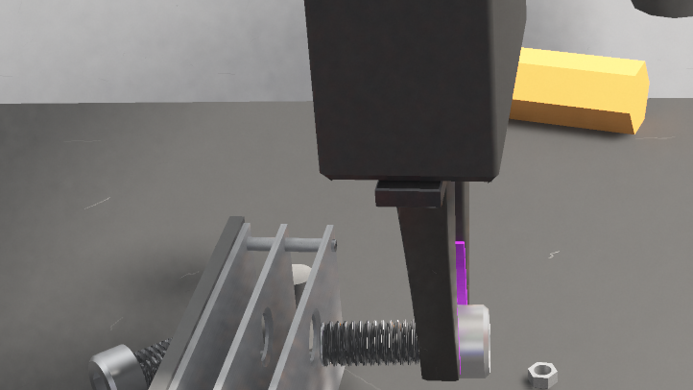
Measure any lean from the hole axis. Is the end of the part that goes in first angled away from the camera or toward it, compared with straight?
toward
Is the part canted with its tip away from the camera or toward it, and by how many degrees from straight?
Tip toward the camera, 3°
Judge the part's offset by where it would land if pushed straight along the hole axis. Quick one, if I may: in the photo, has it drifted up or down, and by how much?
Down, 2 mm
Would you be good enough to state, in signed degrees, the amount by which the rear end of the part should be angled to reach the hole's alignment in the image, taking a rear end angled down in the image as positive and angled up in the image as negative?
+3°
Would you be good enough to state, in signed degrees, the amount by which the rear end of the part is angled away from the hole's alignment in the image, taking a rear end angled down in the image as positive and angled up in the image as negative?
-3°
